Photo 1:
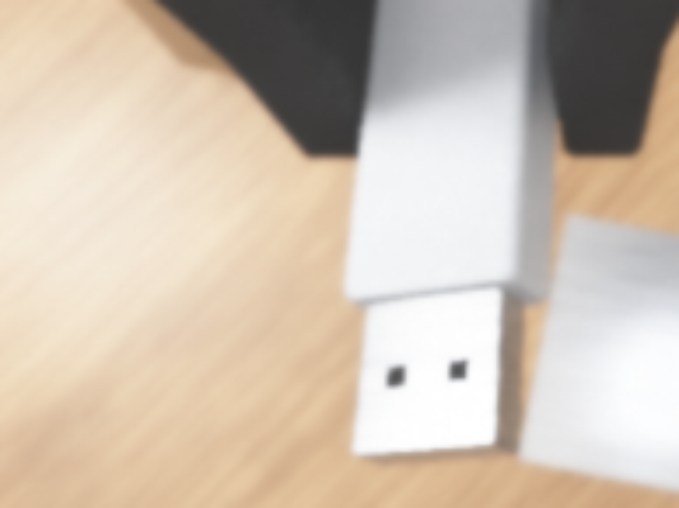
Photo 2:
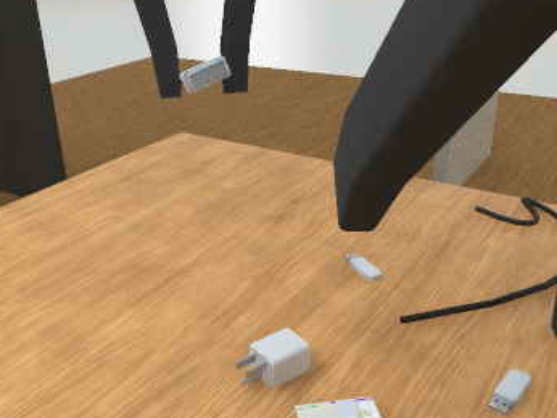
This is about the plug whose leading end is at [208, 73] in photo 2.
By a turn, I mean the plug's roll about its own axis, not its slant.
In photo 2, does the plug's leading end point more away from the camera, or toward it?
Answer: toward
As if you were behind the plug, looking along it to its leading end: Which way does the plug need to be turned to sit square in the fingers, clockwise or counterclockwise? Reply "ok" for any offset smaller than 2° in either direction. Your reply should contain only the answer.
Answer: counterclockwise
